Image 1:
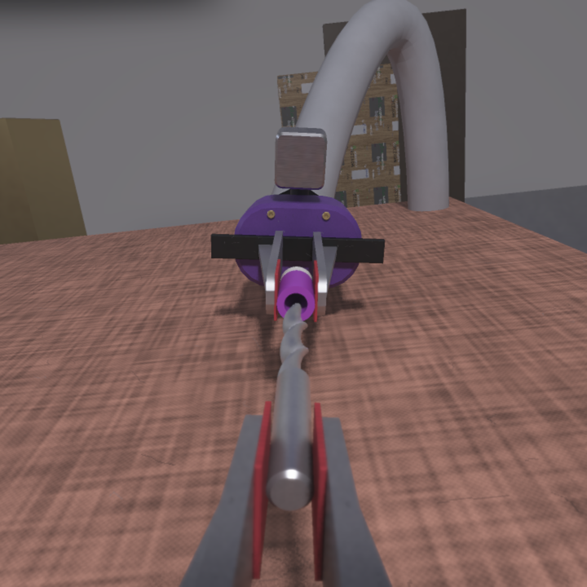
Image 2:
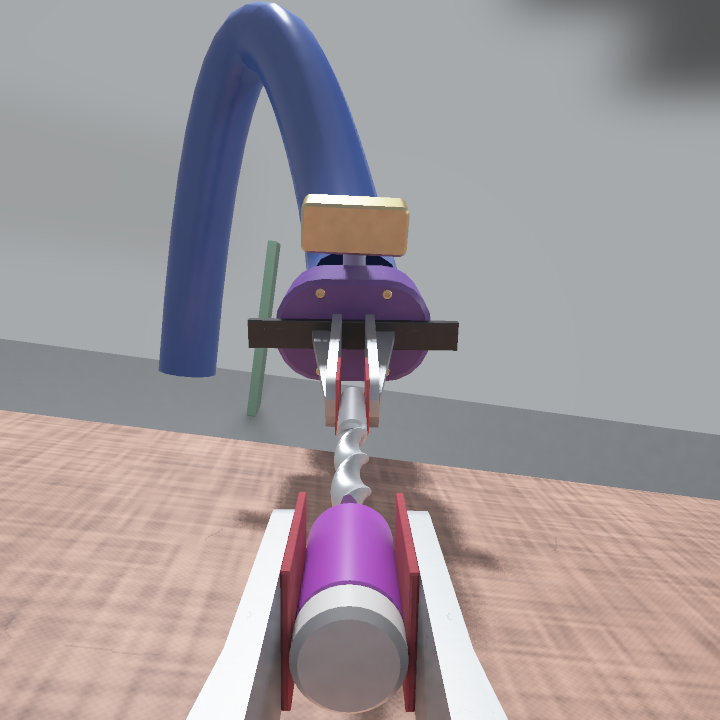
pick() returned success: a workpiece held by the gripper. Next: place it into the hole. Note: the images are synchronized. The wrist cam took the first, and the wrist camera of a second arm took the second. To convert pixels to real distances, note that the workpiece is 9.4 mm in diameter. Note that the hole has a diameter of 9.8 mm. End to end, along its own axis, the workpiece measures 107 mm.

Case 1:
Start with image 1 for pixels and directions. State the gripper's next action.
It's lined up and straight, so push it straight in.
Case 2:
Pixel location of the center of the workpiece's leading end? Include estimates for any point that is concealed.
(295, 314)
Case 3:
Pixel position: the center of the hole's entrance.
(295, 304)
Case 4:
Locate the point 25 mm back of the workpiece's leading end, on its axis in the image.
(294, 337)
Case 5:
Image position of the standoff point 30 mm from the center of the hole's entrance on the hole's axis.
(295, 329)
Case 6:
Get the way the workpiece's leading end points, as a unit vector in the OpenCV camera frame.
[0.01, -0.29, 0.96]
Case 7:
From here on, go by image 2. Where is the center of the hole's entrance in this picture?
(350, 543)
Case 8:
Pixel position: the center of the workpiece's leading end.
(350, 515)
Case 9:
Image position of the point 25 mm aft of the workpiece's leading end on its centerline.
(351, 473)
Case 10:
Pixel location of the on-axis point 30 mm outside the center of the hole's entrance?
(351, 484)
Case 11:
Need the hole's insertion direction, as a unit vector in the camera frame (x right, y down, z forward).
[0.01, 0.18, -0.98]
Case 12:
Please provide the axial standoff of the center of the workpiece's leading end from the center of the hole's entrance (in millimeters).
12.7
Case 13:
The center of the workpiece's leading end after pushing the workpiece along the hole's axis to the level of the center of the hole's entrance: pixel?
(350, 543)
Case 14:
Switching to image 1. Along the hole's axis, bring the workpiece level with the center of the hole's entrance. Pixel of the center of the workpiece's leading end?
(295, 304)
